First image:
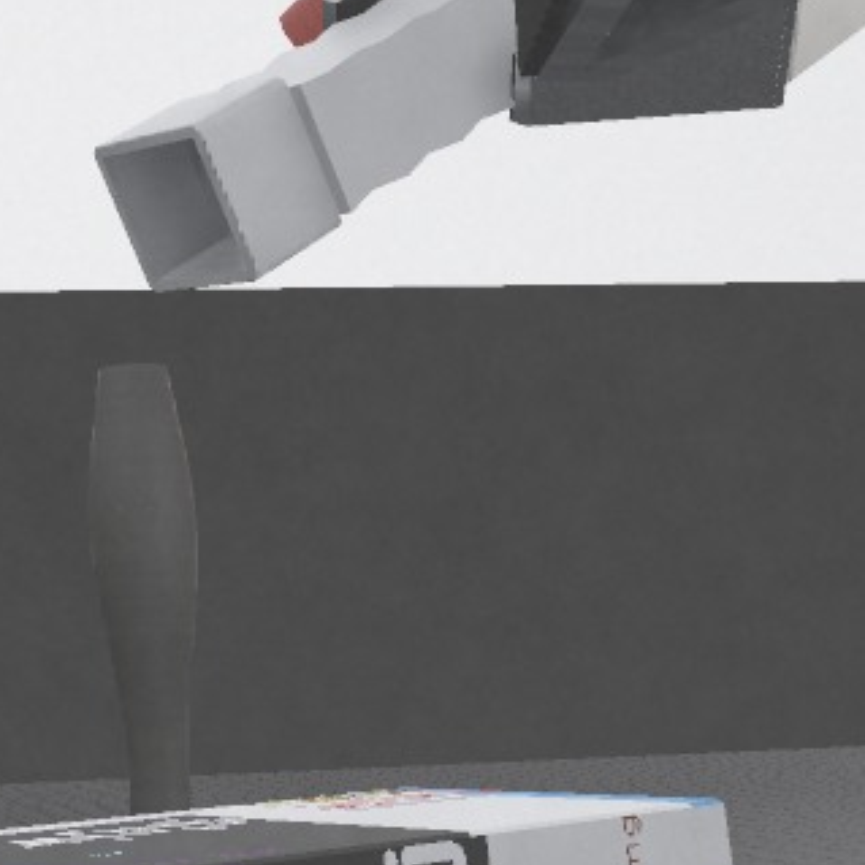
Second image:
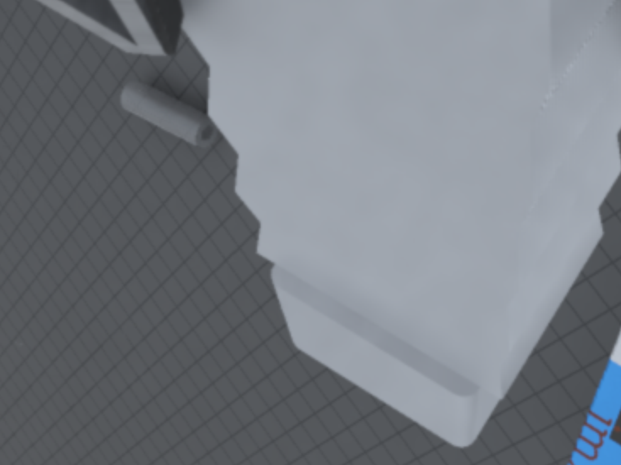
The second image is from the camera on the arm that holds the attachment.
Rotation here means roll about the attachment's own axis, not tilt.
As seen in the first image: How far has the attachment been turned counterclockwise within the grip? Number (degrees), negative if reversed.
27
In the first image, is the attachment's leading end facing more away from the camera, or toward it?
Toward
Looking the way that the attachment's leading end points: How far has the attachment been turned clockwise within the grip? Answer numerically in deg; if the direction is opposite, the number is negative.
27
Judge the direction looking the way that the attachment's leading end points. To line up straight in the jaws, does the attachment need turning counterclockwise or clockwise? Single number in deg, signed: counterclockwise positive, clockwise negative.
27
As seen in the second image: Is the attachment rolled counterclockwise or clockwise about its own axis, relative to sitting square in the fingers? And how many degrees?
Clockwise, 27 degrees
